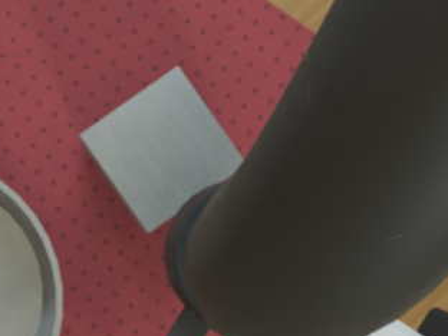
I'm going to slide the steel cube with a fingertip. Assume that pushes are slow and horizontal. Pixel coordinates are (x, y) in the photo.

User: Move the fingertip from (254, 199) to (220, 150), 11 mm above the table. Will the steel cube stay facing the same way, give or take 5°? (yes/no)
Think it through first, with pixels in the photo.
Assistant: In the photo, it goes mostly up.
The center of mass is at (160, 152).
The push's line passes right of the center of mass.
Pushing up, right of the center of mass, turns it counterclockwise.
Answer: no
